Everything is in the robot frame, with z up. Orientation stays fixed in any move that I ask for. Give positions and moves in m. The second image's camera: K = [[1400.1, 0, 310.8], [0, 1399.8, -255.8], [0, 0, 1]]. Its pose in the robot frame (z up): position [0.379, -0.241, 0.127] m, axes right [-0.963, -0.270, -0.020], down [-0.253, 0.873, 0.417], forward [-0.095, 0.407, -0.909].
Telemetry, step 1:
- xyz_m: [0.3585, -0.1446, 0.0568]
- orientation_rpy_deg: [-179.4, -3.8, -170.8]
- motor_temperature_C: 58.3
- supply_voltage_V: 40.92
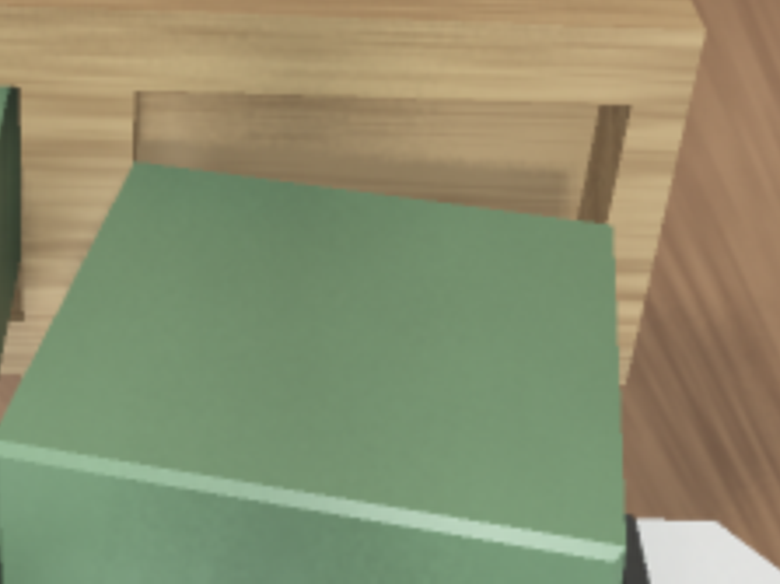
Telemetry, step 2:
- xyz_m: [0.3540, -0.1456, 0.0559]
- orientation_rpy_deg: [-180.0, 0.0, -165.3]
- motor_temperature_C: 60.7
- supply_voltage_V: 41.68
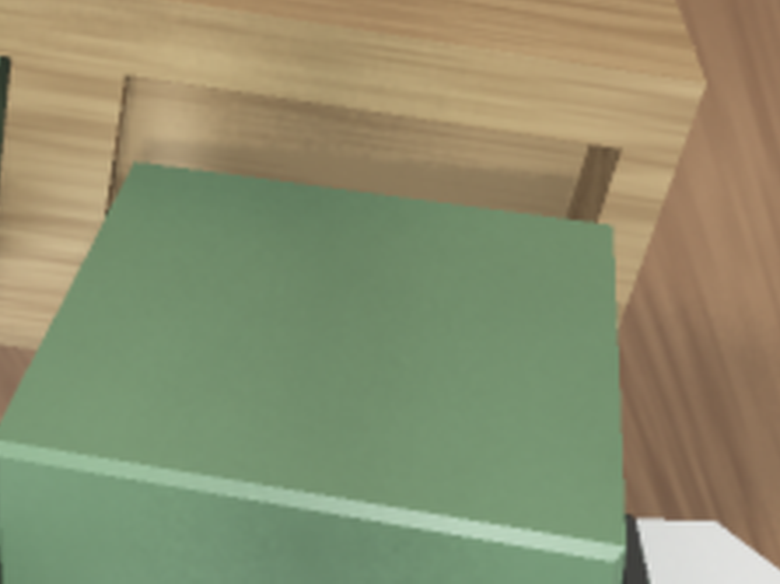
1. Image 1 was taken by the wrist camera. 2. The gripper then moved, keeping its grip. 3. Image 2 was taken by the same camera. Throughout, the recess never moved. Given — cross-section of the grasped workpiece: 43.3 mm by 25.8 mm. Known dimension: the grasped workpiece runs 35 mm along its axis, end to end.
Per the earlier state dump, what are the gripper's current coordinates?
[0.3540, -0.1456, 0.0559]
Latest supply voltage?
41.68 V
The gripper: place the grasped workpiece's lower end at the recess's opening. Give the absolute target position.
[0.3566, -0.1497, 0.0509]
